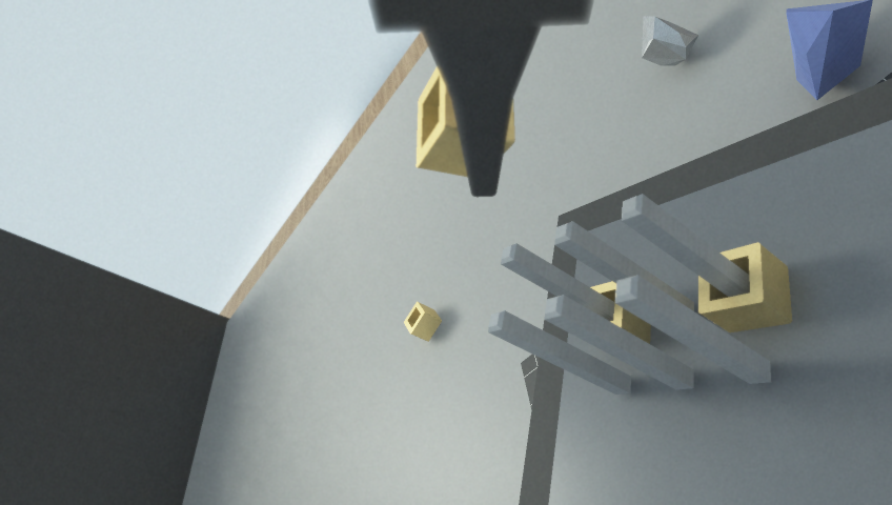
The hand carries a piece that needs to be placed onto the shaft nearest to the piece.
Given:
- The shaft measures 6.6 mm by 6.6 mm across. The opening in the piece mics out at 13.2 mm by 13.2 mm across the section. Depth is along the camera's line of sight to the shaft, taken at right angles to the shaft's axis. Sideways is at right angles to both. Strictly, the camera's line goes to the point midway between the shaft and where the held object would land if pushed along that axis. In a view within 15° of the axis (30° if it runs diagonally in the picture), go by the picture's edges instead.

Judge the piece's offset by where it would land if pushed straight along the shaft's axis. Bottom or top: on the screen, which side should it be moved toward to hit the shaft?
top
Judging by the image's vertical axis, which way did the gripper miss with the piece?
Down
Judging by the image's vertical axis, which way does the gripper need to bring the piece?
Up
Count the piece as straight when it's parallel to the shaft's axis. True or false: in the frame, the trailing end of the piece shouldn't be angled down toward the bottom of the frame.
True
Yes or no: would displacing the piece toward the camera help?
Yes
